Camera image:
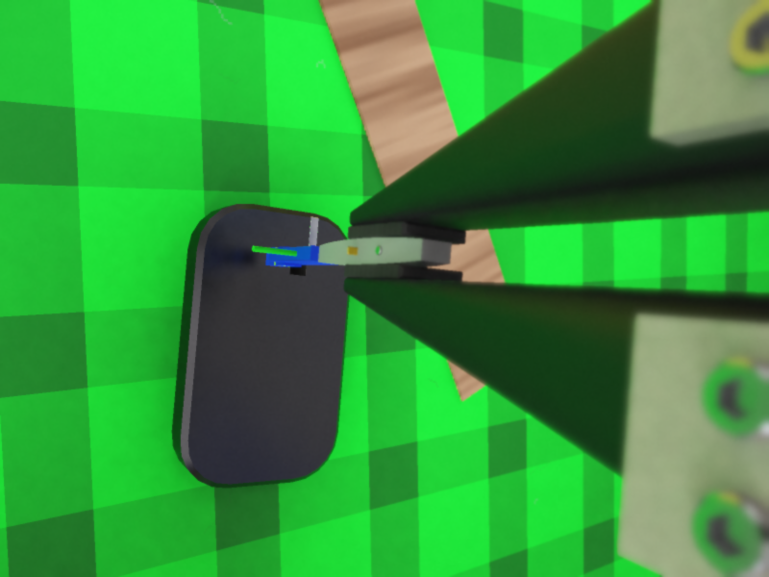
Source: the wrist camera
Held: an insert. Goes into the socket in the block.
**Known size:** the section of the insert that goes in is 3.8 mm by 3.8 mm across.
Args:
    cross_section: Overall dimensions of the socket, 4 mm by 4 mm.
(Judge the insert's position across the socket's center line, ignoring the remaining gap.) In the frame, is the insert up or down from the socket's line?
It's up from the line in the frame.
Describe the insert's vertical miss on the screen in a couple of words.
Too far up
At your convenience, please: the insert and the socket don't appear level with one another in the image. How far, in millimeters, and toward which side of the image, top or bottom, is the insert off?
Toward the top, 2 mm
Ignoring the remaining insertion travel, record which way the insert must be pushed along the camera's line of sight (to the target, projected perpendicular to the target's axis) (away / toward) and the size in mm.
Away, 9 mm
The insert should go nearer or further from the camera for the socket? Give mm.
Further, 9 mm.
